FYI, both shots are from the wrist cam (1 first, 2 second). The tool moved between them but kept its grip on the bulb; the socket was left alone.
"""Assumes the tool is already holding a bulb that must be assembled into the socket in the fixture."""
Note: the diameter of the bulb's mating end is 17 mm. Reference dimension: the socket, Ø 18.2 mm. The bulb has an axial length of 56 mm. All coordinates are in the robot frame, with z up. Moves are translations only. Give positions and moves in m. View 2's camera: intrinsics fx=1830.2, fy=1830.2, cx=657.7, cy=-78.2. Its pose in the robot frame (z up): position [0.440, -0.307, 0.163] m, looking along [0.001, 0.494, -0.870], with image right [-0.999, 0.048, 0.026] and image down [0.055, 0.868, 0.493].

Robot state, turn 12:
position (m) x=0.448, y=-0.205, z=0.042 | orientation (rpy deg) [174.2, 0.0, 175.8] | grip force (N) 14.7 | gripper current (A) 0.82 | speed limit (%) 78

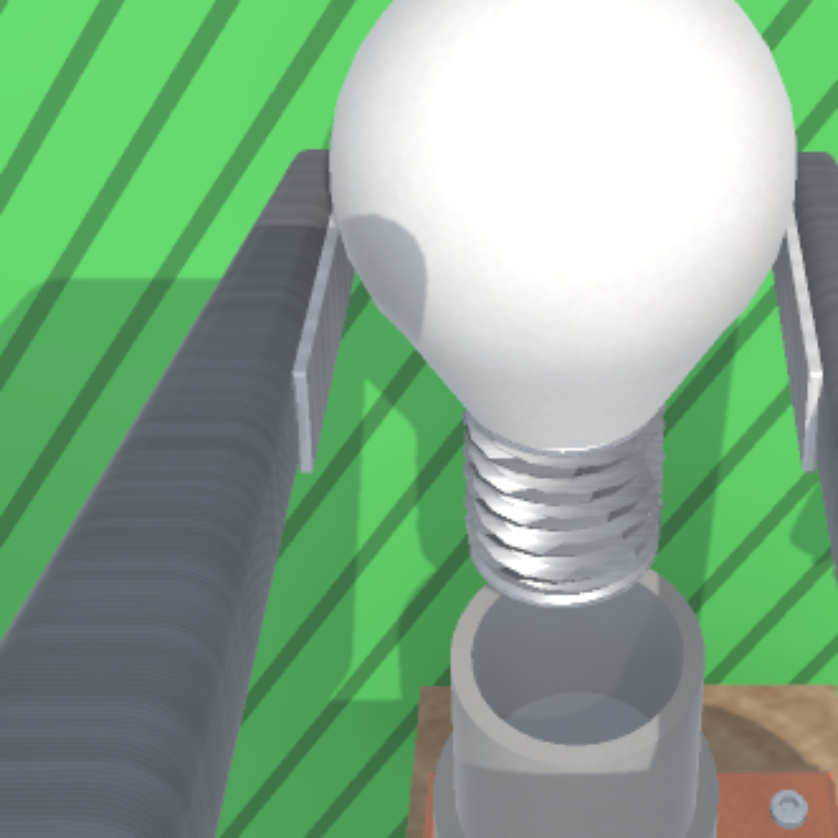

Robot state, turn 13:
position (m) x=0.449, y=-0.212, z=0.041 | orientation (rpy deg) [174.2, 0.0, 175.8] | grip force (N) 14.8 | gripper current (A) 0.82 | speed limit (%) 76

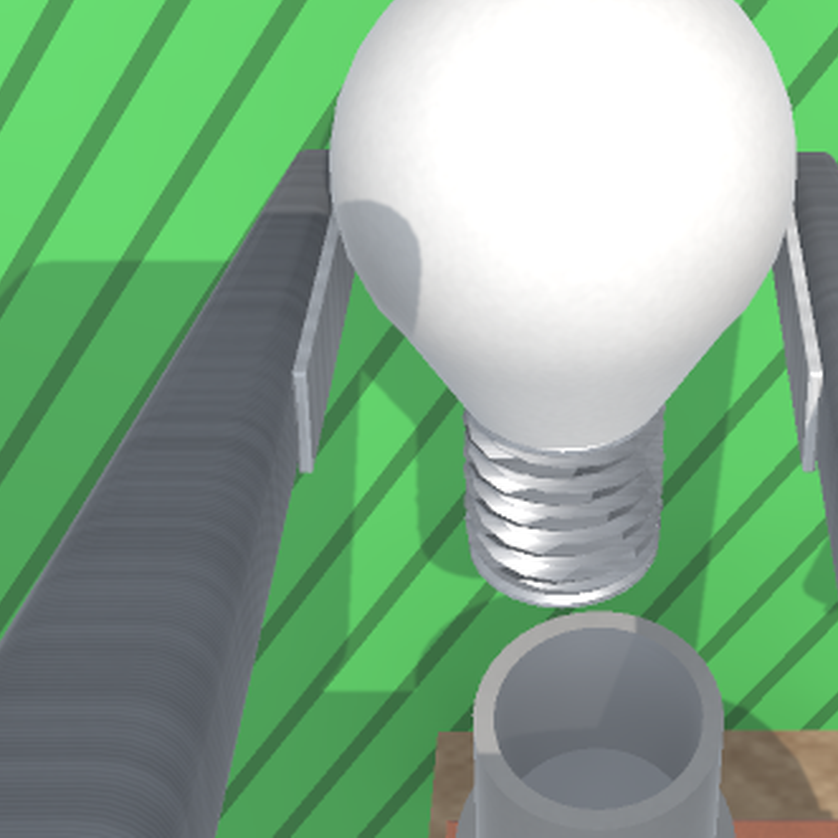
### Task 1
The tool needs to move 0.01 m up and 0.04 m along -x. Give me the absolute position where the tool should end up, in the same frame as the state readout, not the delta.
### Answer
x=0.409, y=-0.212, z=0.051
